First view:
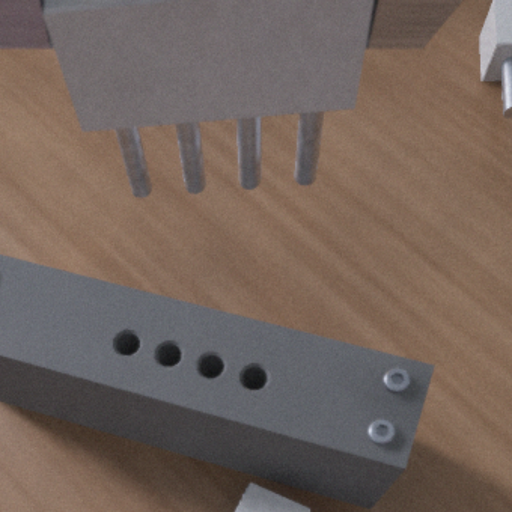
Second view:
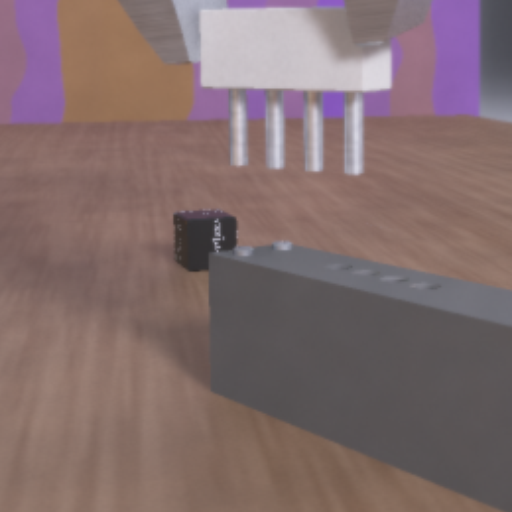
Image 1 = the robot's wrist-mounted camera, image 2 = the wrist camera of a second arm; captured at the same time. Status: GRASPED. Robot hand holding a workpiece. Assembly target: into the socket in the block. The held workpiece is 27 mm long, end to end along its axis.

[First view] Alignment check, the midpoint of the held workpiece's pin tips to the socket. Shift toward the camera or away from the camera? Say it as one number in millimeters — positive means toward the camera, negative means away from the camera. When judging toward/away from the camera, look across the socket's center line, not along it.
15.7

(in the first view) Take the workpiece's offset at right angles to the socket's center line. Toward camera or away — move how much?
15.7 mm toward the camera.

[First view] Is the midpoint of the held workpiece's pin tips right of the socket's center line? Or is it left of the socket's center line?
Right

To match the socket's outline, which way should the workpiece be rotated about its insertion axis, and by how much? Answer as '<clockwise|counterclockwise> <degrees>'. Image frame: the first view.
clockwise 18.7

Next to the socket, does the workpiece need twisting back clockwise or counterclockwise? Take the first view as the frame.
clockwise
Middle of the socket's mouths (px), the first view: (190, 359)
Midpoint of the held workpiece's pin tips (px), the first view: (222, 182)
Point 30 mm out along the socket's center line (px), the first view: (164, 242)
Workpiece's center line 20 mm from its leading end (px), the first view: (211, 37)
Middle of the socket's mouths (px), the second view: (379, 276)
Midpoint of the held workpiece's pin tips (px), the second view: (294, 168)
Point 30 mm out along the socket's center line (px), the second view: (378, 110)
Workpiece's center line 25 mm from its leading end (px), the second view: (292, 22)
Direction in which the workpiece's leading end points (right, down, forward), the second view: [0.01, 1.00, 0.09]
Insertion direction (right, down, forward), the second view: [0.01, 1.00, 0.08]
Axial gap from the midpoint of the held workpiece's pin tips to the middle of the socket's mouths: 20.7 mm
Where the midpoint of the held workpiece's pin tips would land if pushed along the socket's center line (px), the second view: (295, 287)
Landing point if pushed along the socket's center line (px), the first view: (228, 273)

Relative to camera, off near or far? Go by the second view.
Near
